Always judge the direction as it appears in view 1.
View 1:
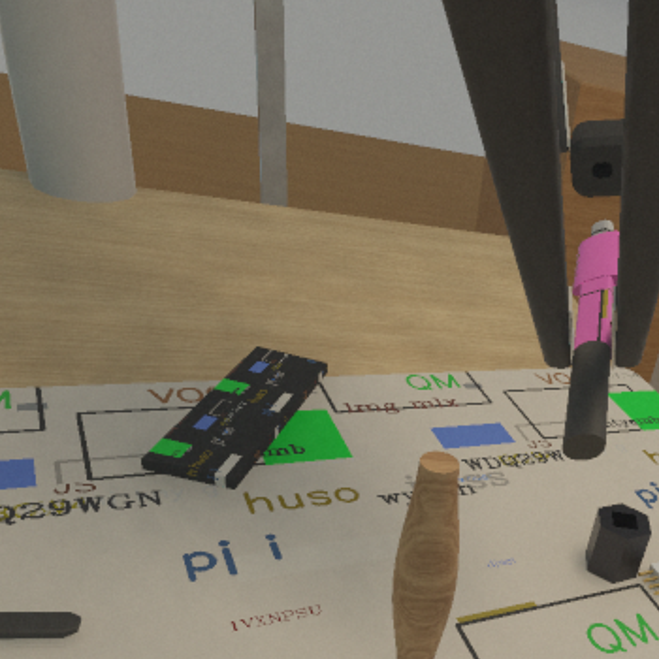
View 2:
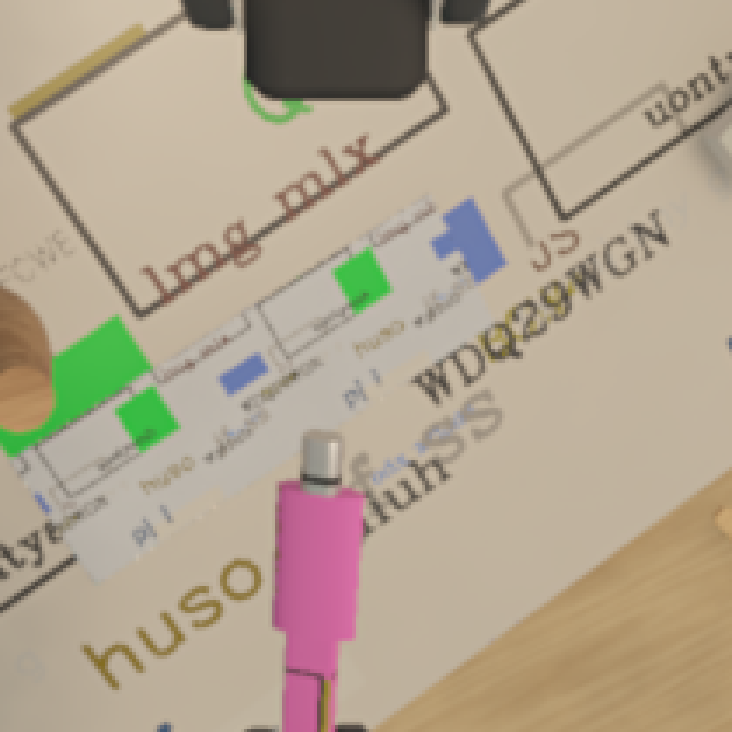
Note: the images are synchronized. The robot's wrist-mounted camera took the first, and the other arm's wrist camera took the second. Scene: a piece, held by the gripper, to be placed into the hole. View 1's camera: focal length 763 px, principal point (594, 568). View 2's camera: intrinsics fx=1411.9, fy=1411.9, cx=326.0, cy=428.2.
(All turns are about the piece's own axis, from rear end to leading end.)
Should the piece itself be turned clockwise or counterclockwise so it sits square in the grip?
clockwise
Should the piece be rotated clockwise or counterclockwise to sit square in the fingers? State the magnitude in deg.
clockwise, 18 degrees
